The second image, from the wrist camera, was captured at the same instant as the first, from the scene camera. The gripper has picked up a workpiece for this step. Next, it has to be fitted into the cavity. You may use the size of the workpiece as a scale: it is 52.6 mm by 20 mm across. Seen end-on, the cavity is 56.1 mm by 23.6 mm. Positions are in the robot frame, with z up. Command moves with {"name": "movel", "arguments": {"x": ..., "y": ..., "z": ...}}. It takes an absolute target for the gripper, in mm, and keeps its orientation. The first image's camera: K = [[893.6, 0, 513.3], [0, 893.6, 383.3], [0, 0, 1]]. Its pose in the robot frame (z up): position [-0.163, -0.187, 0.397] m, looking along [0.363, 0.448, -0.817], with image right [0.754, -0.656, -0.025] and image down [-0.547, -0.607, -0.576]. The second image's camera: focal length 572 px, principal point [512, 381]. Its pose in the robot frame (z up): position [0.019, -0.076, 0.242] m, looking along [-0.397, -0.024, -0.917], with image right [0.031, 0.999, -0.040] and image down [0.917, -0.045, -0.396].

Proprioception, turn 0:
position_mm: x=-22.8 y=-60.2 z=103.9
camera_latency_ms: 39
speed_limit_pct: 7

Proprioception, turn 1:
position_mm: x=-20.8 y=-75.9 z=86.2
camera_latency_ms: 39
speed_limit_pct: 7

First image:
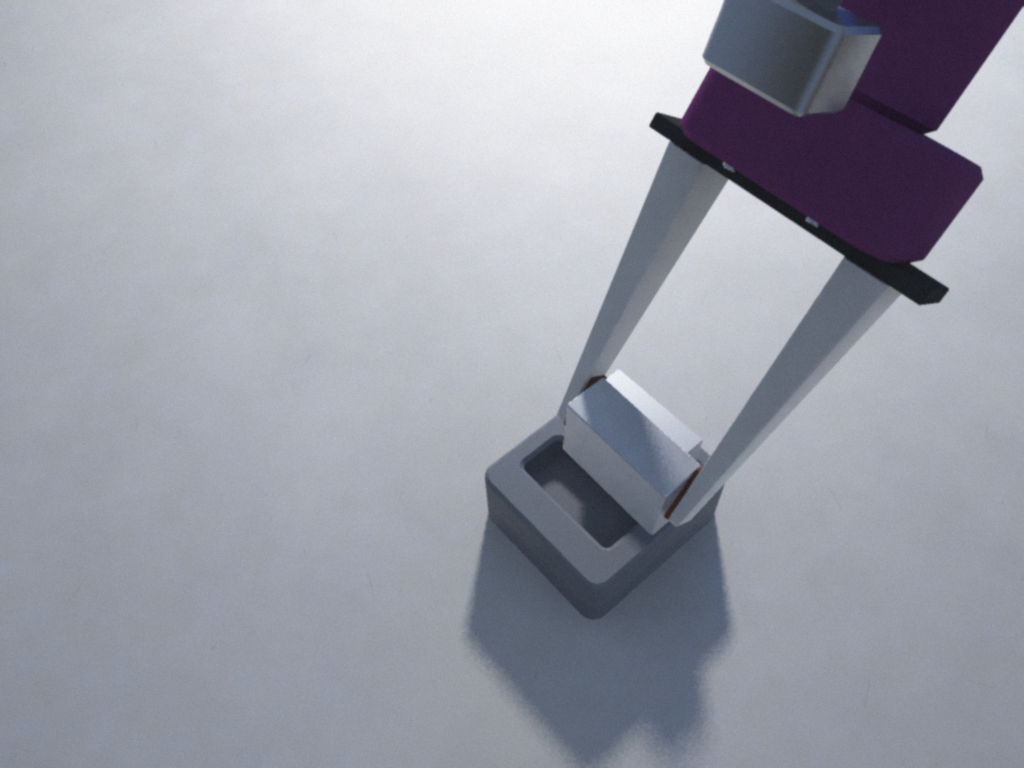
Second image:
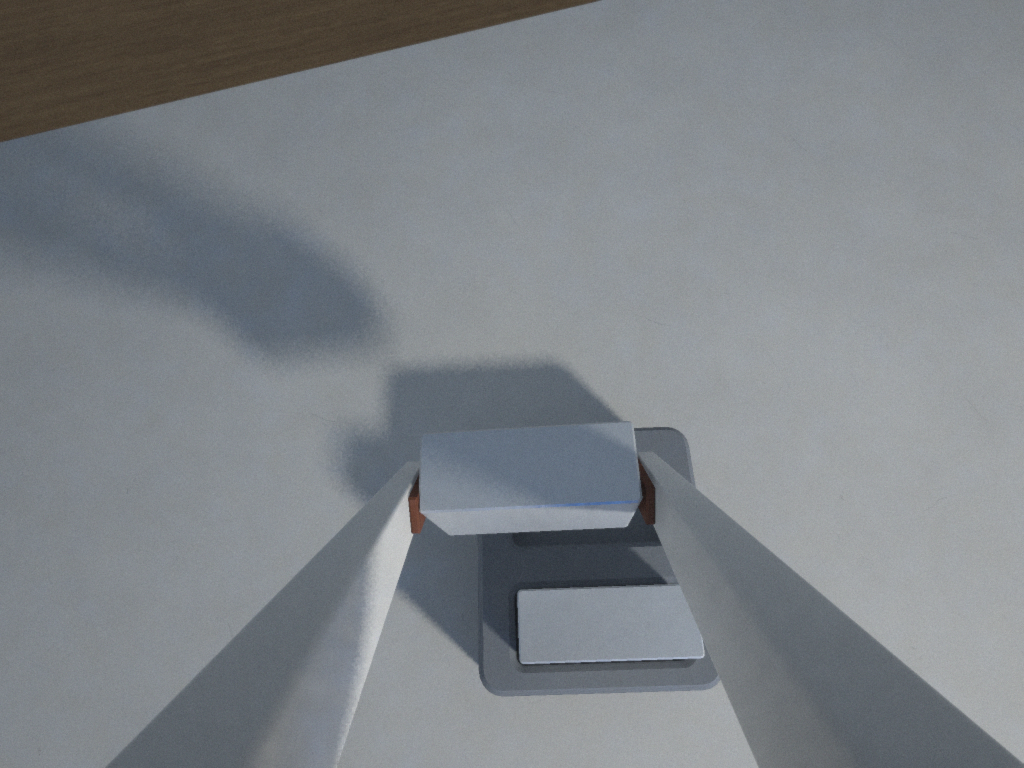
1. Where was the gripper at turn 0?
x=-22.8 y=-60.2 z=103.9
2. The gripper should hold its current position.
{"name": "movel", "arguments": {"x": -20.8, "y": -75.9, "z": 86.2}}
